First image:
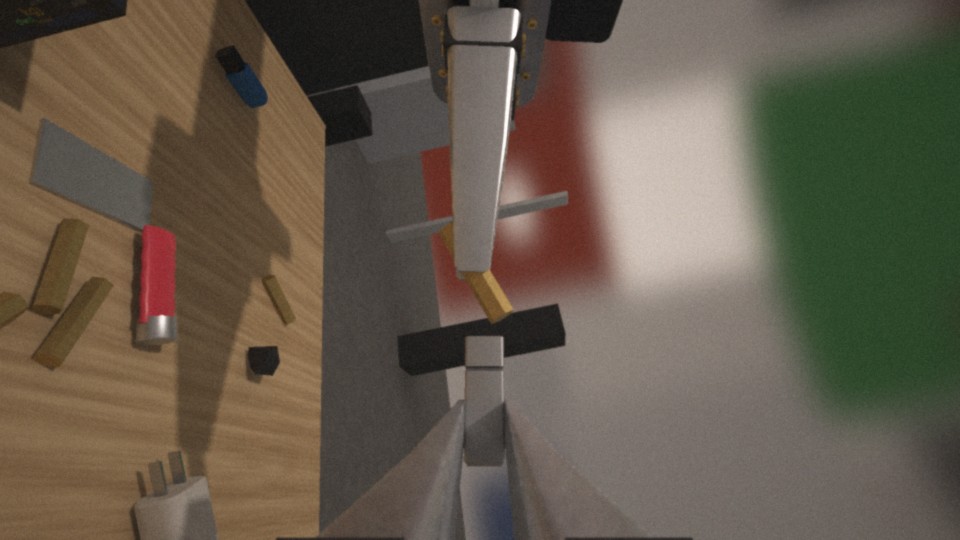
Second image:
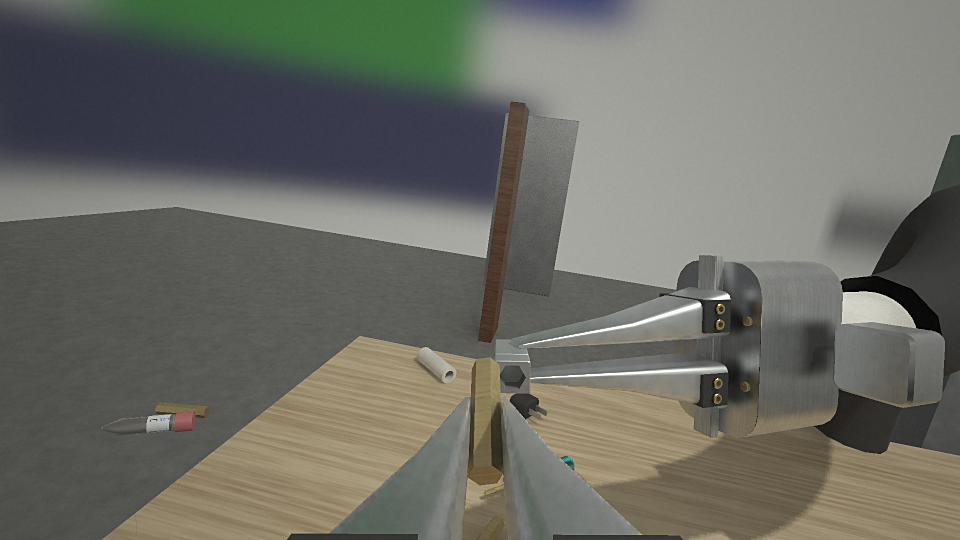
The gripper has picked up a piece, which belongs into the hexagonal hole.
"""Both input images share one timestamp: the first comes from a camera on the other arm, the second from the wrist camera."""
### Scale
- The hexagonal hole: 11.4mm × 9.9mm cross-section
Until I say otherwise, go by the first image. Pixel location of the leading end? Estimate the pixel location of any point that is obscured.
[502, 316]

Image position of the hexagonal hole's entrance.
[484, 339]

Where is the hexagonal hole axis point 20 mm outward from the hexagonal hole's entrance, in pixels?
[484, 289]

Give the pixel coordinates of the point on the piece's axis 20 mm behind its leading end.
[478, 276]

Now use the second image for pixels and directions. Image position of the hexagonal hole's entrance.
[512, 377]

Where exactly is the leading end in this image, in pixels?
[485, 367]

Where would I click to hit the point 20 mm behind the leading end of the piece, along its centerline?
[485, 408]

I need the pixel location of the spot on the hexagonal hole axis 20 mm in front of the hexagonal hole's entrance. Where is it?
[513, 393]

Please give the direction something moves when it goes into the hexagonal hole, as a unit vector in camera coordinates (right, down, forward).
[0.03, -0.05, 1.00]

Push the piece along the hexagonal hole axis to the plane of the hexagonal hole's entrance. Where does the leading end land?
[486, 359]

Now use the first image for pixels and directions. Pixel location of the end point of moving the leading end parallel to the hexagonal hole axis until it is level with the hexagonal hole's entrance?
[502, 344]

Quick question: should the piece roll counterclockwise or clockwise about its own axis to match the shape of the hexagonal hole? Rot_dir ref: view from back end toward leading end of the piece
Clockwise

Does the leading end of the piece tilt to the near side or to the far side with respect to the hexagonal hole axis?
Far side

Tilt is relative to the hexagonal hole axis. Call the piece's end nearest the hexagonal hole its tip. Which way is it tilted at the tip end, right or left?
right

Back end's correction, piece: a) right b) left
a

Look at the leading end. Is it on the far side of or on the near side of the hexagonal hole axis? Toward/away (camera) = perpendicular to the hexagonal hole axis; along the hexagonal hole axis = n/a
Far side

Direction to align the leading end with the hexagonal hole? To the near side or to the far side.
Near side
